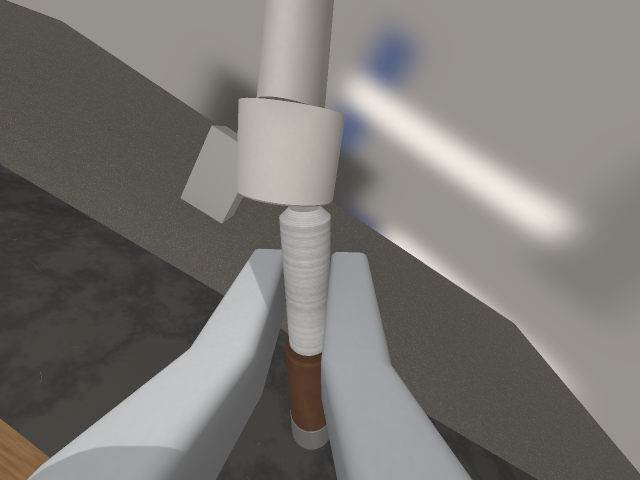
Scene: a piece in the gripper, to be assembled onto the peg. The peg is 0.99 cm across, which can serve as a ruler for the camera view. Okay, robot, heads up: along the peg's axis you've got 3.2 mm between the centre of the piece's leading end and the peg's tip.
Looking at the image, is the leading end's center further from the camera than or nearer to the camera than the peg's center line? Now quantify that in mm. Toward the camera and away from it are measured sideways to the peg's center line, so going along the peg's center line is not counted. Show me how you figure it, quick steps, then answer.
Leading end at (285, 195), peg at (304, 206)
Gap along the axis ≈ 3.2 mm
Pushed straight on, it lands at (286, 212)
Its miss has a component of 4.9 px nearer to the camera
Scale that way ≈ 1.92 px/mm
Offset = 4.9 / 1.92 = 2.6 mm
Answer: 2.6 mm nearer
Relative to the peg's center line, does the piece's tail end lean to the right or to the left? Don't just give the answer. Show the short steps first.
Leading end at (285, 195)
20 mm back along its center line: (297, 64)
If it were straight, that would be at (276, 59)
The difference has a component of 20.4 px to the right
At about 6.86 px/mm, that's 20.4 / 6.86 = 3.0 mm
Its tail end leans asin(3.0 / 20) = 9° that way, so its leading end points to the left
Answer: Right
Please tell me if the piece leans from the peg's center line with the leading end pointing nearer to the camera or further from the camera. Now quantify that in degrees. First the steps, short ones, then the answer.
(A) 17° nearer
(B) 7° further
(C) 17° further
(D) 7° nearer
If it were straight, the piece would be seen about 72° from end-on
It's seen about 79° from end-on
Its tail end leans 79 - 72 = 7° further from the camera, so its leading end points nearer to the camera
Answer: D
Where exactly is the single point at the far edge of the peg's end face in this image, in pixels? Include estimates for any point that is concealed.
(304, 201)
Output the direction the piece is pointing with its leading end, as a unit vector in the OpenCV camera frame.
[-0.13, 0.93, 0.33]
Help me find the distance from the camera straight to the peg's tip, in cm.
5.2 cm
